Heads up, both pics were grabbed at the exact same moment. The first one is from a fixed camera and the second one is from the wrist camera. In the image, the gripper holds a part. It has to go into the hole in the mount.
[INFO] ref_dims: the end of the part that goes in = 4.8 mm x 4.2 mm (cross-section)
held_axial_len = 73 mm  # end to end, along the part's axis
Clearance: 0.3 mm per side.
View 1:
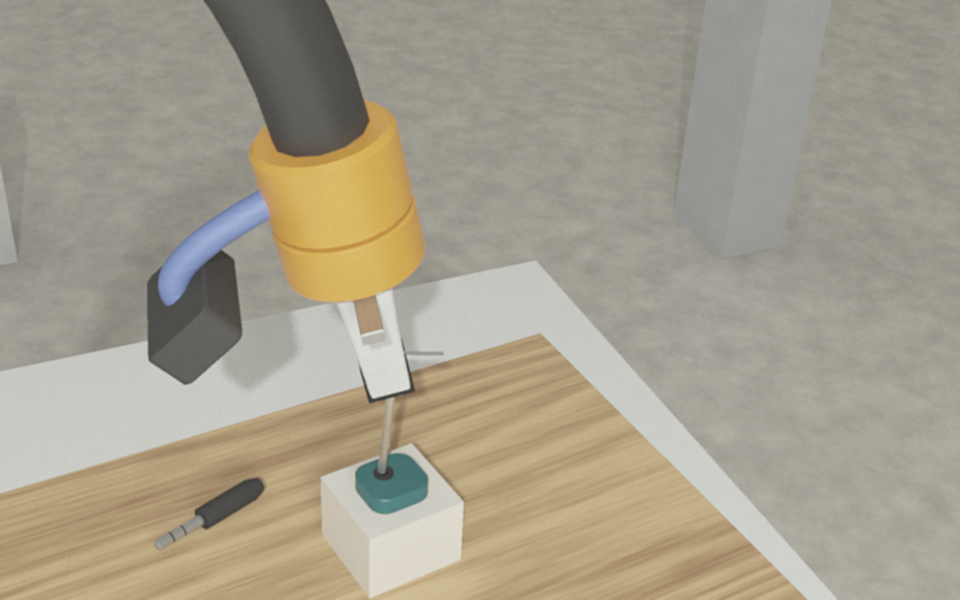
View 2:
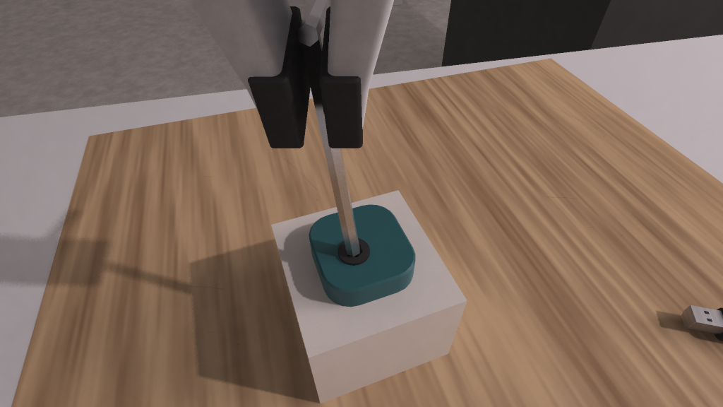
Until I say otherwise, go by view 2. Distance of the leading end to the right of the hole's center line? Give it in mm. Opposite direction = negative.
0
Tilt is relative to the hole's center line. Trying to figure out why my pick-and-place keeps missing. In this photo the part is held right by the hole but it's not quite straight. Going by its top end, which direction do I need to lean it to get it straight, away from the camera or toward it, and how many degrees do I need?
Toward the camera, 6.7°
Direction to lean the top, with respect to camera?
Toward the camera.
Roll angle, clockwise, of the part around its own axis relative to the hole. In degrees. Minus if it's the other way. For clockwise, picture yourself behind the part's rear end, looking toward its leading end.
+21.4
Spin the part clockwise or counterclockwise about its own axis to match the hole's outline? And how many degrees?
21.4 degrees counterclockwise
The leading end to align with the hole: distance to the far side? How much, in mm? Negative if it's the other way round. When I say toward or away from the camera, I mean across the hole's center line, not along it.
+1
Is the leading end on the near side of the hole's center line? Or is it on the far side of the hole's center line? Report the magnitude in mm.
1 mm to the near side
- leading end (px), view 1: (381, 471)
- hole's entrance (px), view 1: (383, 472)
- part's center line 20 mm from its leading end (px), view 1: (385, 439)
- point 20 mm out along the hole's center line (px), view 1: (383, 443)
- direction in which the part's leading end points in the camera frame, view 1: [-0.13, 0.89, 0.44]
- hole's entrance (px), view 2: (353, 250)
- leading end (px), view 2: (353, 251)
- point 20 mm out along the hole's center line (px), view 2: (352, 209)
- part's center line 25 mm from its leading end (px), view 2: (341, 193)
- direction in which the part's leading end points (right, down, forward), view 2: [0.12, 0.76, 0.64]
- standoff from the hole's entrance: 0 mm
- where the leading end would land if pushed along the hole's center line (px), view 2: (353, 252)
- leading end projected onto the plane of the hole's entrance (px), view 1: (381, 472)
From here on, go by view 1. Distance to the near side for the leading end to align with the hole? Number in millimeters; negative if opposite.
0
